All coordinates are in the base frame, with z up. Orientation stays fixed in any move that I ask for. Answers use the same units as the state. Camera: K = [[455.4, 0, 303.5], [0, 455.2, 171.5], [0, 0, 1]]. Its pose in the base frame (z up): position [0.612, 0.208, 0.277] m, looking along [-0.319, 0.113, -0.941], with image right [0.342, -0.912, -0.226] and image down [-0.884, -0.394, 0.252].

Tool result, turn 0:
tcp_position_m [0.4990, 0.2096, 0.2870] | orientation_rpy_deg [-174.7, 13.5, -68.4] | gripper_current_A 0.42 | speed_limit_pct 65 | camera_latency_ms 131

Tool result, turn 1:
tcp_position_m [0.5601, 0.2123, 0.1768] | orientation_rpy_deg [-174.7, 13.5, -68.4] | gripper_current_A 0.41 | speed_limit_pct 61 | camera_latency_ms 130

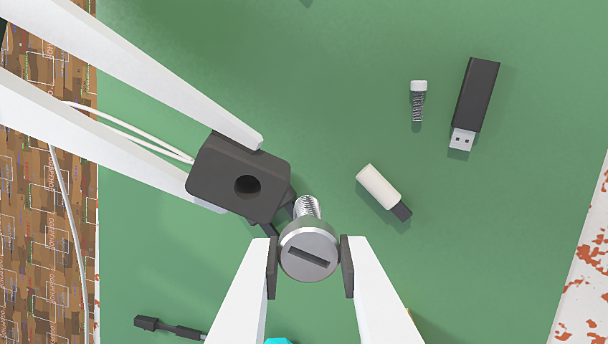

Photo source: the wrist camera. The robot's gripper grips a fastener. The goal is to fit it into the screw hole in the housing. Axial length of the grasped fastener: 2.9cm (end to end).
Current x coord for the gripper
0.5601
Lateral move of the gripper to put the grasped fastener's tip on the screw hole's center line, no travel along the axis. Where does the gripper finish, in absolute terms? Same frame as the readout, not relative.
[0.5529, 0.2299, 0.1813]
